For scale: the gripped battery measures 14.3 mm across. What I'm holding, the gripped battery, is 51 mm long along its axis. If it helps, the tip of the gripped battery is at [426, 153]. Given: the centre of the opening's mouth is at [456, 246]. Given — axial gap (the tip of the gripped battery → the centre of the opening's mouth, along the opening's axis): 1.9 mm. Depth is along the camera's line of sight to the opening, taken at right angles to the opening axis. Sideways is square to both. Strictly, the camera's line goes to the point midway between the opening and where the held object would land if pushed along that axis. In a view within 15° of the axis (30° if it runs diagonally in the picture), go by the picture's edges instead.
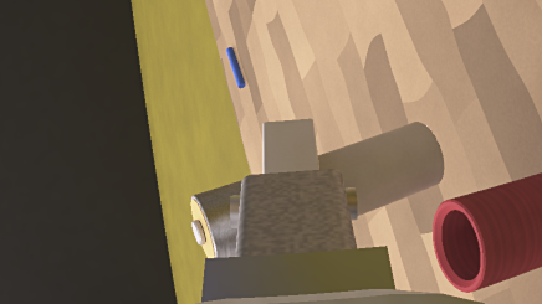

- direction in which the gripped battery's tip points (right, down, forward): [0.94, -0.23, 0.26]
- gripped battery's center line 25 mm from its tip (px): [321, 191]
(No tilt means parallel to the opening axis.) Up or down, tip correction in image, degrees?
Down 7°
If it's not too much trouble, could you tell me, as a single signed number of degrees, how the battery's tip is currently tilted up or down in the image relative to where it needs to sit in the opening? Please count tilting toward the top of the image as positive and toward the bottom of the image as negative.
+7°
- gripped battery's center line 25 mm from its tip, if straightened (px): [318, 176]
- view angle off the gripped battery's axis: 61°
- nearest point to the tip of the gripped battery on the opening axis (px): [448, 249]
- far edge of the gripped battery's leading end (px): [411, 158]
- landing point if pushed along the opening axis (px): [433, 151]
